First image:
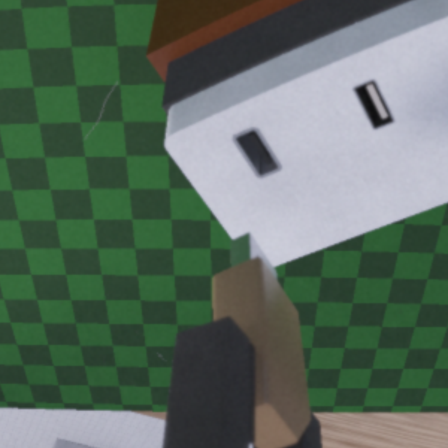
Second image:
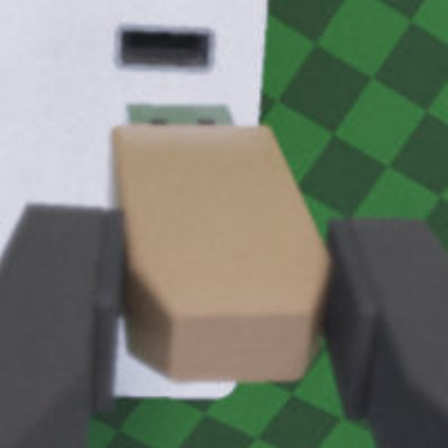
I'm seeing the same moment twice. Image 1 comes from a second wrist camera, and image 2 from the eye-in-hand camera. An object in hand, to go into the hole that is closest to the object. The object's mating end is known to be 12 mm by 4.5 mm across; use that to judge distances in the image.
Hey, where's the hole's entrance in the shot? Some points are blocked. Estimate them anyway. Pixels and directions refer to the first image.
(257, 153)
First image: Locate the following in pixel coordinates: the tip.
(253, 256)
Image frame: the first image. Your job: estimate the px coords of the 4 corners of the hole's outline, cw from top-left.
(234, 137), (254, 129), (279, 168), (260, 175)
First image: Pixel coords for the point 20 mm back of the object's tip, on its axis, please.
(258, 322)
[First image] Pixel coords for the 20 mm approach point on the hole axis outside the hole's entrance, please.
(259, 207)
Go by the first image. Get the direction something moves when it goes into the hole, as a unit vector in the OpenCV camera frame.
[-0.01, -0.75, 0.66]
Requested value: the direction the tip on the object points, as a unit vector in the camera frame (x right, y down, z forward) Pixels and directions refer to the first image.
[-0.04, -0.68, 0.73]
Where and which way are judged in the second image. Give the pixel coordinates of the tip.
(175, 121)
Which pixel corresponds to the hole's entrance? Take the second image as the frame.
(164, 48)
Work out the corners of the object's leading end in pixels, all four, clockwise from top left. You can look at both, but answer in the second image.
(123, 102), (228, 103), (225, 139), (121, 138)
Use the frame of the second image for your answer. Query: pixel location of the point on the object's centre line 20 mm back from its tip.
(198, 203)
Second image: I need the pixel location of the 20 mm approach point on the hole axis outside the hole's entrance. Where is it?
(169, 93)
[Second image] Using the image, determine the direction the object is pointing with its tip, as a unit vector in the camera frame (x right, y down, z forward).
[-0.12, -0.28, 0.95]
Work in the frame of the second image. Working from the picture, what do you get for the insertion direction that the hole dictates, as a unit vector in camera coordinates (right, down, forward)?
[-0.04, -0.20, 0.98]
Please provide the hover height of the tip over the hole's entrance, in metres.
0.0345
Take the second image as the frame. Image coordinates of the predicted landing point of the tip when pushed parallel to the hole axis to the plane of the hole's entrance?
(165, 38)
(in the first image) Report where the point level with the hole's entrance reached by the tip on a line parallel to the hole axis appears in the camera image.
(251, 155)
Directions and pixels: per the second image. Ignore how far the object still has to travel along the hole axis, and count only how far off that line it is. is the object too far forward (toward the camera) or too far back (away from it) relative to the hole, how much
too far forward, 1.5 mm
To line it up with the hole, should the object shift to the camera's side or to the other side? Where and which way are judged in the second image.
the other side
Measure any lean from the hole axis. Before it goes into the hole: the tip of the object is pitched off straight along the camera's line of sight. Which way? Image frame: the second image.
Toward the lens
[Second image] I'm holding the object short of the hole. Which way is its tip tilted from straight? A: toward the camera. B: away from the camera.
A
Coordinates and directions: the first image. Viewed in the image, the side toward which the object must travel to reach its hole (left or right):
Right
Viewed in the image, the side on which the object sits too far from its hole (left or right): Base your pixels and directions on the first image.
Left
